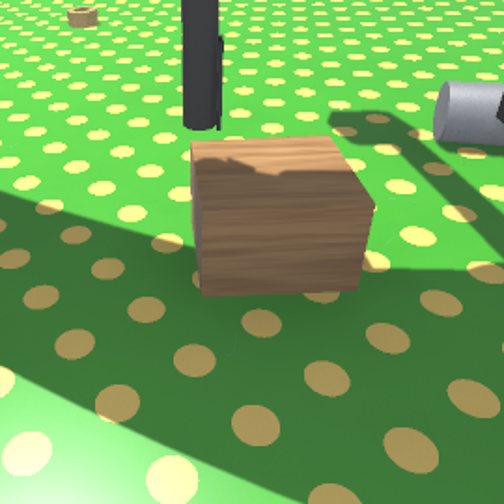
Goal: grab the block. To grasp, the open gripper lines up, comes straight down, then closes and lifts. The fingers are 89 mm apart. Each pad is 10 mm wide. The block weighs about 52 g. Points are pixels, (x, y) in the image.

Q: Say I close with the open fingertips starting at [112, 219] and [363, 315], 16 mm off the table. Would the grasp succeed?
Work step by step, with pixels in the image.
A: Way in: clear.
The fingers overlap it by 18 mm from their tips.
They meet a corner or a slope.
That's too steep for friction to hold.
Answer: No
